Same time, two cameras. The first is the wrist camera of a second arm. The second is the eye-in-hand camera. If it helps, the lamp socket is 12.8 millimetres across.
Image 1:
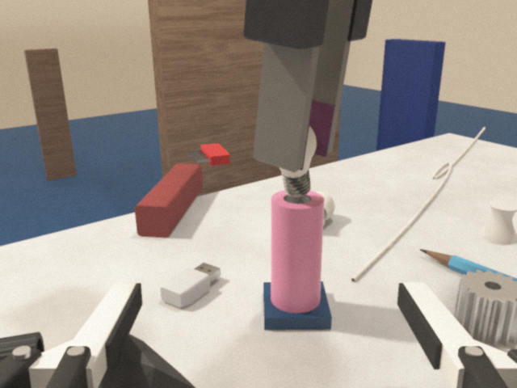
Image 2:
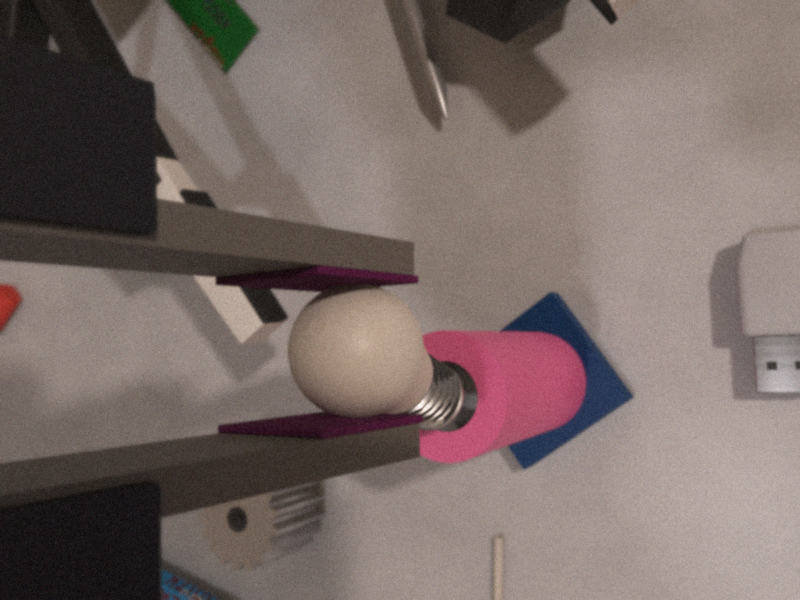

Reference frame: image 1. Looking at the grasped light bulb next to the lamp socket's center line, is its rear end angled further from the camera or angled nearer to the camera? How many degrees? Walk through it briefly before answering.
If it were straight, the grasped light bulb would be seen about 69° from end-on
It's seen about 50° from end-on
Its rear end leans 69 - 50 = 19° nearer to the camera, so its leading end points further from the camera
=> 19° nearer
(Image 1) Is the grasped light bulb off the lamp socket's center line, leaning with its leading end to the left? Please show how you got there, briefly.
Leading end at (297, 189)
10 mm back along its center line: (295, 171)
If it were straight, that would be at (298, 167)
The difference has a component of 2.8 px to the left
At about 2.32 px/mm, that's 2.8 / 2.32 = 1.2 mm
Its rear end leans asin(1.2 / 10) = 7° that way, so its leading end points to the right
=> No
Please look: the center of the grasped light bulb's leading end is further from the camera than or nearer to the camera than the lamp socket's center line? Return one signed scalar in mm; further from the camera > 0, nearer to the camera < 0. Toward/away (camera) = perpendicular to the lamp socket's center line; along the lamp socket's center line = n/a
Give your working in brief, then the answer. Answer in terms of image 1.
Image 1: leading end at (297, 189), lamp socket at (297, 198)
Image 2: leading end at (434, 398), lamp socket at (444, 396)
Let g be the gap along the axis, d the offset away from image 1's camera, and s the offset to the right in image 1
s ≈ 0.0 mm
In image 1 it looks 4.1 mm out along the axis: 0.93 g + 0.37 d = 4.1
In image 2 it looks 0.1 mm across the axis (down is positive): 0.94 d + 0.35 s = 0.1
Solving: g = 4.4 mm, d = 0.1 mm
=> +0.1
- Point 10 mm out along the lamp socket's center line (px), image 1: (298, 177)
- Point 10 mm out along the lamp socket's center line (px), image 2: (419, 400)
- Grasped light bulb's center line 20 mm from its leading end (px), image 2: (373, 361)
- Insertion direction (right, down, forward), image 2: [0.47, 0.03, 0.88]
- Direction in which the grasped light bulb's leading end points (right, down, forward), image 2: [0.50, 0.38, 0.78]
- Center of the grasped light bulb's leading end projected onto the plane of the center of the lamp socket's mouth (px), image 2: (445, 396)
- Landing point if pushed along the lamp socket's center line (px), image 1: (297, 198)
